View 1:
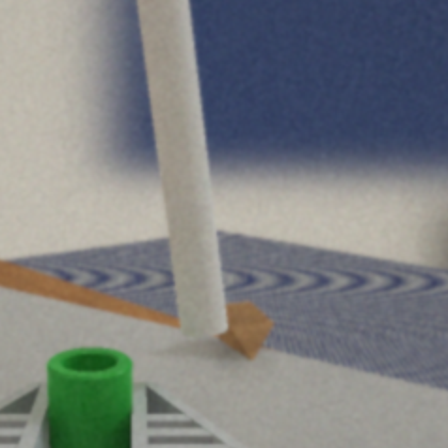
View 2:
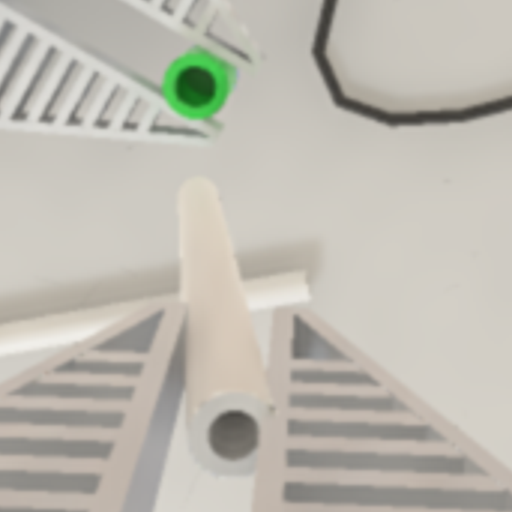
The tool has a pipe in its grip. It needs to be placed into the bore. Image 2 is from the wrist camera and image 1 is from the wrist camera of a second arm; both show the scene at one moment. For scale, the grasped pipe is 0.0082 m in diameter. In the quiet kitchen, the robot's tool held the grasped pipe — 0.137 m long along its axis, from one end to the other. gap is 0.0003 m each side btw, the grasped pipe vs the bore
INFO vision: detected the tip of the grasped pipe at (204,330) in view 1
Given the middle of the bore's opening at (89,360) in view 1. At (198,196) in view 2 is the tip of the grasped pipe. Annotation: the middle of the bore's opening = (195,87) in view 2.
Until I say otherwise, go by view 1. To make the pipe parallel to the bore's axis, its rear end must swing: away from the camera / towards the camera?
towards

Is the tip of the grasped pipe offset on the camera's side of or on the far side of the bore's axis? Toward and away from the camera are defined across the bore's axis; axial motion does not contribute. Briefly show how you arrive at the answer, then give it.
Tip at (204,330), bore at (89,360)
Gap along the axis ≈ 1.1 mm
Pushed straight in, it lands at (204,336)
Its miss has a component of 25.0 px away from the camera
Scale that way ≈ 2.02 px/mm
Offset = 25.0 / 2.02 = 12.4 mm
=> far side

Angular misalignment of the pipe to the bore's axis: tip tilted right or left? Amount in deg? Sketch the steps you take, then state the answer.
Tip at (204,330)
50 mm back along its center line: (167,36)
If it were straight, that would be at (212,30)
The difference has a component of 43.8 px left
At about 6.23 px/mm, that's 43.8 / 6.23 = 7.0 mm
Its rear end leans asin(7.0 / 50) = 8° that way, so its tip points right
=> 8° right
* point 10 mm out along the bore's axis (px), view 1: (88,301)
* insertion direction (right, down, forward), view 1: [0.00, 0.96, 0.27]
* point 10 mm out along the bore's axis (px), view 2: (189,93)
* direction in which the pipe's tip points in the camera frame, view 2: [-0.11, -0.12, 0.99]
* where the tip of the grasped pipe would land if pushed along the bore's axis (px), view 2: (198,195)
